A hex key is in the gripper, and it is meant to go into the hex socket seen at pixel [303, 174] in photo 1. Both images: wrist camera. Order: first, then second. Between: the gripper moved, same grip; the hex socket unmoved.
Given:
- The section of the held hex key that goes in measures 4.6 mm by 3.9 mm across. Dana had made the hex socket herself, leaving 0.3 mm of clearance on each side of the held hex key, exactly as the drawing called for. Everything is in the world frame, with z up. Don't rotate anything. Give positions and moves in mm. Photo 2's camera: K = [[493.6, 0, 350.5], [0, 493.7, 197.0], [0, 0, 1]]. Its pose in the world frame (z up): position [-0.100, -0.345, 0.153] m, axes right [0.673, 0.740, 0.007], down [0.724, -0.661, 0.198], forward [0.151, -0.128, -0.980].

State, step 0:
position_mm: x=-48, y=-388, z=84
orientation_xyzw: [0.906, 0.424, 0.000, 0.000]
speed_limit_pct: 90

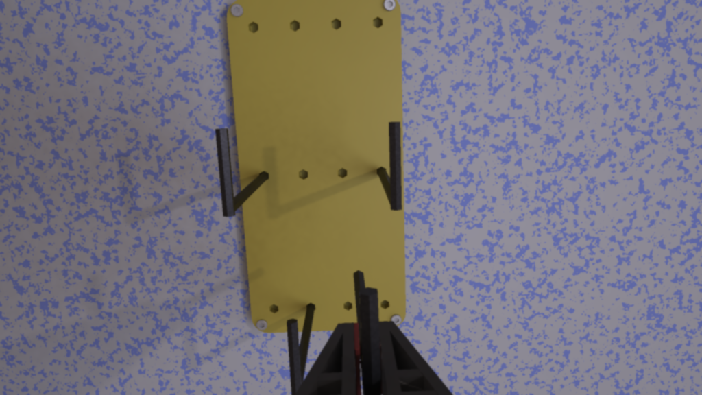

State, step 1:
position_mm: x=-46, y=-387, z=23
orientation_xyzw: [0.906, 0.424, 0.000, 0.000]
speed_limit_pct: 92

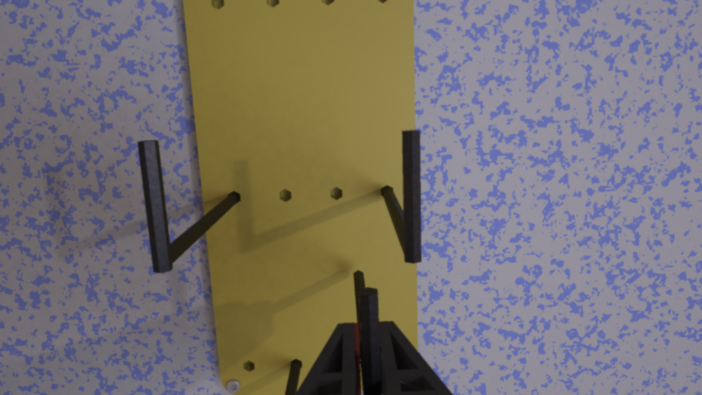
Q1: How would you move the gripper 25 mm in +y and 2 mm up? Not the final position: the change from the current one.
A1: x=0, y=25, z=2
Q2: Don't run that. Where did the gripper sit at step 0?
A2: x=-48, y=-388, z=84
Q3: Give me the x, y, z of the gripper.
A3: x=-46, y=-387, z=23
